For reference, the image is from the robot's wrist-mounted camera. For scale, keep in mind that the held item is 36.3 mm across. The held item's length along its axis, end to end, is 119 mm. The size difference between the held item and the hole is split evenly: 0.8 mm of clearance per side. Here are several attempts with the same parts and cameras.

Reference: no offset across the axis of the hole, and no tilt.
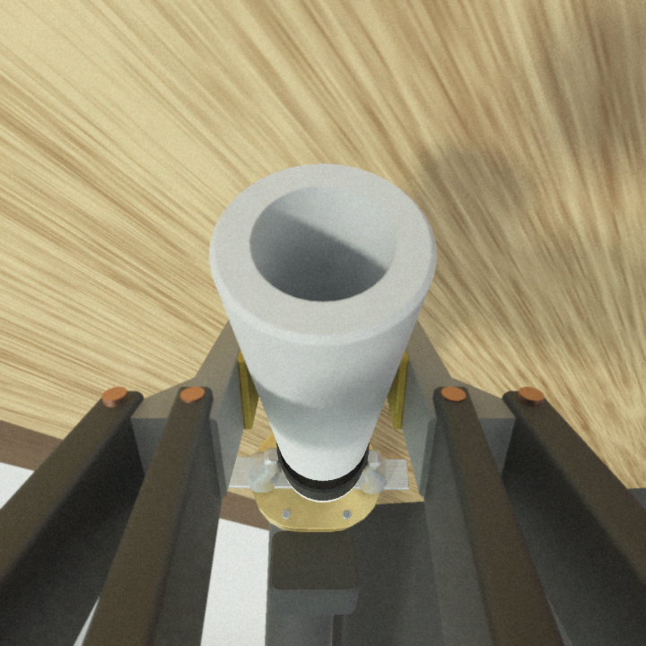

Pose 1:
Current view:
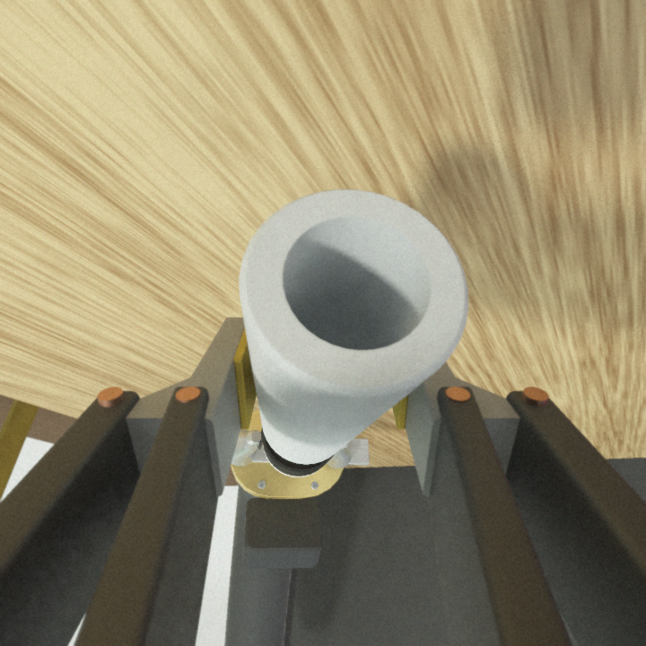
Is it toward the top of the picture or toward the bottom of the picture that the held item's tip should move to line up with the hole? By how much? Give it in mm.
3.0 mm up
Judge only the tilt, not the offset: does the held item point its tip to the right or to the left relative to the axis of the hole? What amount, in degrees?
0.3 degrees right
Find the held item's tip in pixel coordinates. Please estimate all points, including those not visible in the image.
(306, 417)
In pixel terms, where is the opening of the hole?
(301, 430)
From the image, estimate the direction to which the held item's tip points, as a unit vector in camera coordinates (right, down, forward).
[-0.10, 0.38, 0.92]
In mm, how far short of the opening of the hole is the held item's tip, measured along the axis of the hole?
Hard to tell from nearly end-on: probably 29 to 52 mm. A side view would help.

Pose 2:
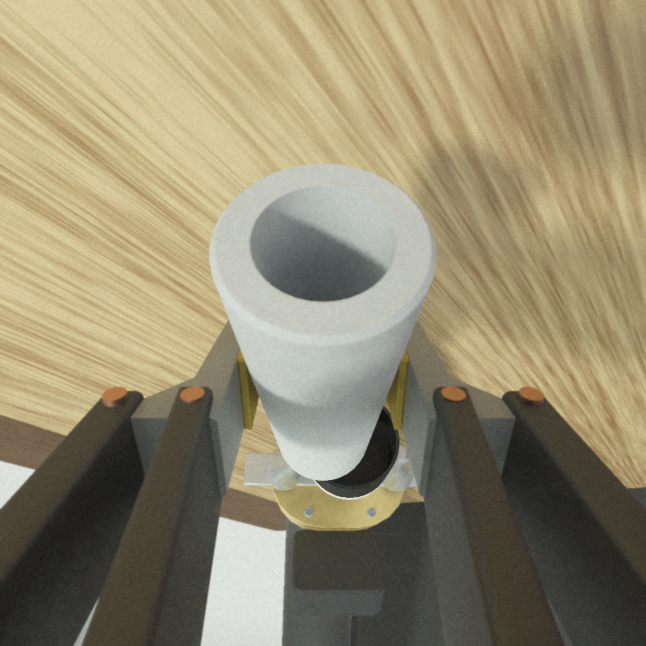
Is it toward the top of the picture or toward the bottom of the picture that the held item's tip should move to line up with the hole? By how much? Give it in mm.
0.3 mm up
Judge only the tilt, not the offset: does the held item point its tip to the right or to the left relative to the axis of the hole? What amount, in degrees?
0.9 degrees left
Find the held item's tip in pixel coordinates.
(322, 432)
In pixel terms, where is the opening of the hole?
(351, 438)
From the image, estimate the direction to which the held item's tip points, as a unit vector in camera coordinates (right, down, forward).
[0.00, 0.48, 0.88]
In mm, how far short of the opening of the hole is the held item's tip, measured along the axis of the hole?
Hard to tell from nearly end-on: probably 0 to 15 mm. A side view would help.
